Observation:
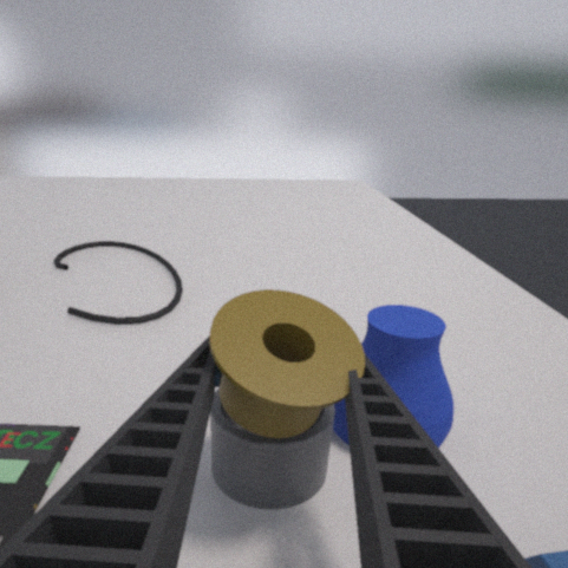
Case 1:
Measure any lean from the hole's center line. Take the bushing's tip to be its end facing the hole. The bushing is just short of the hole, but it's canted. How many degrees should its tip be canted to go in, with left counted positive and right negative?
-11°

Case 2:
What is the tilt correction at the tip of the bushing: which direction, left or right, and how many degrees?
Right, 11°

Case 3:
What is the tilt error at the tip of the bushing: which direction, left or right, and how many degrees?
Left, 11°

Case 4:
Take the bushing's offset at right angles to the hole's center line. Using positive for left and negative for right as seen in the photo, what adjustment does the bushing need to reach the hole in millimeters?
-0.8 mm

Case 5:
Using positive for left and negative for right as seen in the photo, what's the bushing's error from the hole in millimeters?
+0.8 mm

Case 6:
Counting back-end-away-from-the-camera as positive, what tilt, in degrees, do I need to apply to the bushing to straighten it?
17 degrees

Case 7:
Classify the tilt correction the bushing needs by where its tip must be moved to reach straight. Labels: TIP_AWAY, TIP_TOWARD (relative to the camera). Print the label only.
TIP_TOWARD

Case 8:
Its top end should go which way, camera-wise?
Away from the camera.

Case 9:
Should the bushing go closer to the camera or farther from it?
Farther
